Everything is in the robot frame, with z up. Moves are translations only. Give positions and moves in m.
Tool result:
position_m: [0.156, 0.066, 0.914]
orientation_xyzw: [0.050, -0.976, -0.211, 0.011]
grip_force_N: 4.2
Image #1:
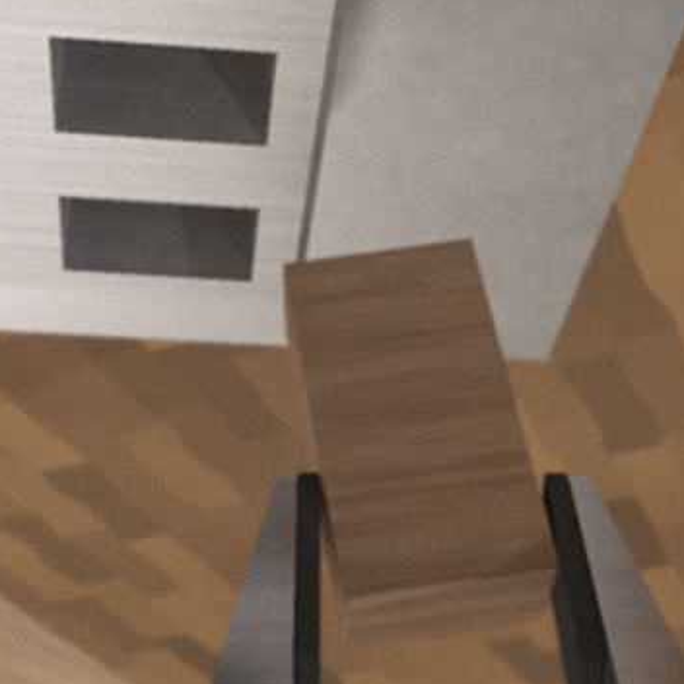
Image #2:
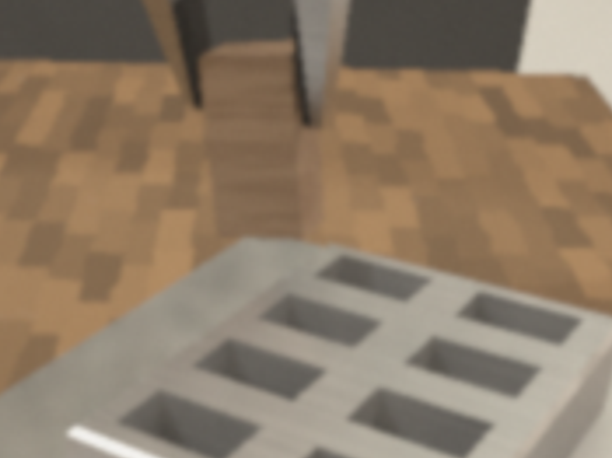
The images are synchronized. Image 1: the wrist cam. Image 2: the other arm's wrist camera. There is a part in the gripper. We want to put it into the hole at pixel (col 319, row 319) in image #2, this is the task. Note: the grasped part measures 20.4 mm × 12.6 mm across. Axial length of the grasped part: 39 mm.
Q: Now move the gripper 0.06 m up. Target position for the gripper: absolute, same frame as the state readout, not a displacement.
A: [0.156, 0.066, 0.974]
